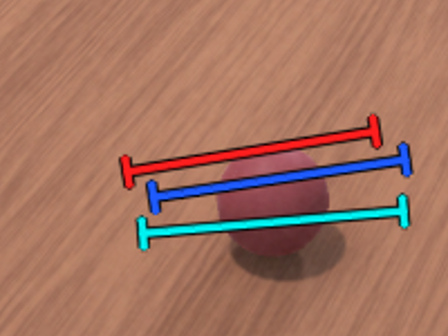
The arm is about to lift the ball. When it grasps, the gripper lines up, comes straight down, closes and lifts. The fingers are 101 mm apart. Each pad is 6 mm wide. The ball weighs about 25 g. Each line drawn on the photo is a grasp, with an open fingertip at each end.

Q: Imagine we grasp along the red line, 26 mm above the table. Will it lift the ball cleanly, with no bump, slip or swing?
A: No
